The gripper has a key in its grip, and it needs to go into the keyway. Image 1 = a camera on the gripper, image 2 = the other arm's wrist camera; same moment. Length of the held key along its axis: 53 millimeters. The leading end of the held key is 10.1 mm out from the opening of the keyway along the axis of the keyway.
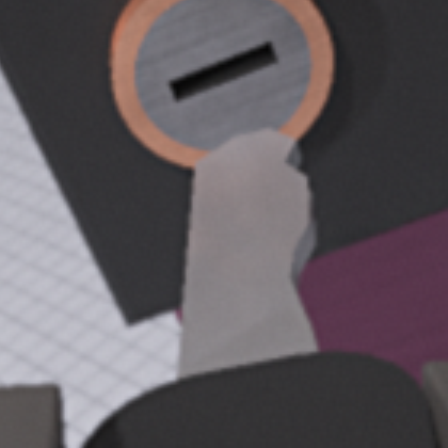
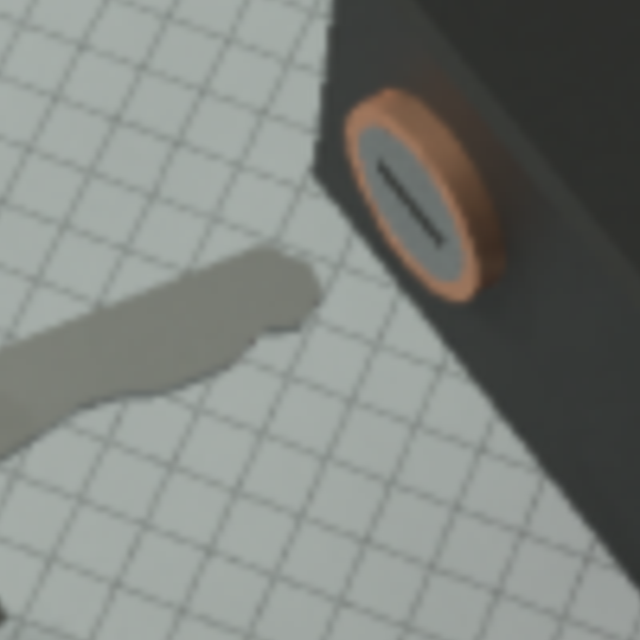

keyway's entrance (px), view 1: (222, 71)
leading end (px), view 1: (255, 142)
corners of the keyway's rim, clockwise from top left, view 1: (166, 81), (270, 40), (279, 62), (176, 102)
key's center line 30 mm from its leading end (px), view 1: (252, 359)
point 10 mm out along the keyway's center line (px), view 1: (237, 123)
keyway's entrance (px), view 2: (410, 204)
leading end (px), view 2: (315, 280)
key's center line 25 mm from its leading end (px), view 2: (43, 390)
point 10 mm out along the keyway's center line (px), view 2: (312, 261)
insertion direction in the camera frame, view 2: [0.82, -0.48, 0.31]
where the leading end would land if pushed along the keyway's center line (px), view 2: (413, 222)
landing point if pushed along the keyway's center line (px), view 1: (239, 89)
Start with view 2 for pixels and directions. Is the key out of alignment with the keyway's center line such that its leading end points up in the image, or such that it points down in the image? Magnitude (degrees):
down, 8.0 deg
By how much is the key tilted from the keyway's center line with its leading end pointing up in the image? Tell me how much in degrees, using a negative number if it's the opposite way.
-8.0
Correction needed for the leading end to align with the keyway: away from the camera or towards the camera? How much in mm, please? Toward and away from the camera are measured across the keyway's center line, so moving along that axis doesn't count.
towards, 2 mm
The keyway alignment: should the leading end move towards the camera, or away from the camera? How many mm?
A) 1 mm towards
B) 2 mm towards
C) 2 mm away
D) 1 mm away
B
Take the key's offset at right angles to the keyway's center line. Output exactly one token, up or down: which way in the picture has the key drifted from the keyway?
down
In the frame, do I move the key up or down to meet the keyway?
up
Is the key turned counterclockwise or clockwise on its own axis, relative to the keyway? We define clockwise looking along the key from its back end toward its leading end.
clockwise
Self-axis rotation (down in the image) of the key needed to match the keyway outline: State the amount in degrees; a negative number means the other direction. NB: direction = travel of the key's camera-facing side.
-5.5
